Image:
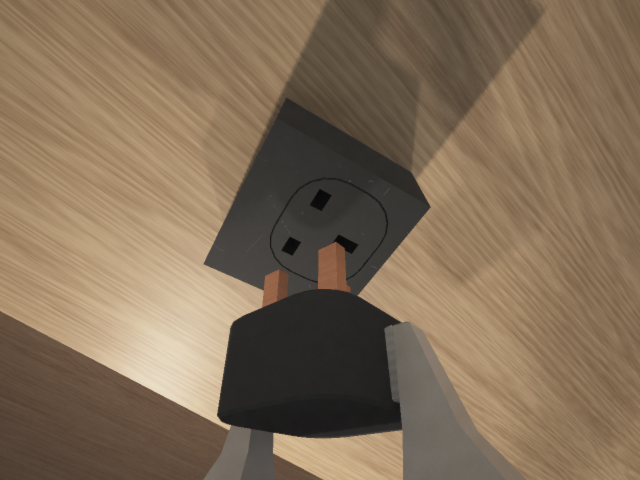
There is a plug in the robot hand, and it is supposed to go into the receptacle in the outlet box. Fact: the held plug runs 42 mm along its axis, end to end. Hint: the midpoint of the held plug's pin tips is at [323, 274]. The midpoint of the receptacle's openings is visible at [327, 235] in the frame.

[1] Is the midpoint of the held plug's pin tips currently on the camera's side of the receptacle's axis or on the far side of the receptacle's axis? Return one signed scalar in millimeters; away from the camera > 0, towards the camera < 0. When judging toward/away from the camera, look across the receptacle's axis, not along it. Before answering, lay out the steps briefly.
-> Leading end at [323, 274], receptacle at [327, 235]
Gap along the axis ≈ 22.8 mm
Pushed straight in, it lands at [323, 236]
Its miss has a component of 0.9 px away from the camera
Scale that way ≈ 2.33 px/mm
Offset = 0.9 / 2.33 = 0.4 mm
So: 0.4
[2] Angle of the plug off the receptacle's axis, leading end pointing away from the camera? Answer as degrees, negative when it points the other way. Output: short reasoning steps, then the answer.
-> Leading end at [323, 274]
30 mm back along its center line: [323, 371]
If it were straight, that would be at [322, 348]
The difference has a component of 30.2 px away from the camera
At about 2.66 px/mm, that's 30.2 / 2.66 = 11.4 mm
Its tail end leans asin(11.4 / 30) = 22° that way, so its leading end points towards the camera
So: -22
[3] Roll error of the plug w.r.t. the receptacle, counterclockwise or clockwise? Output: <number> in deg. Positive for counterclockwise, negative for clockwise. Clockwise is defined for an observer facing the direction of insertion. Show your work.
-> Across its leading end, its midline runs from [290, 288] to [360, 257]
Matched to the receptacle, that would run from [302, 292] to [348, 252]
So it's rolled about 20° clockwise
So: -20
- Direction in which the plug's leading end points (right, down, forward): [0.00, -0.81, 0.59]
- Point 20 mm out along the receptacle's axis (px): [328, 267]
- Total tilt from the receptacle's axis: 22°
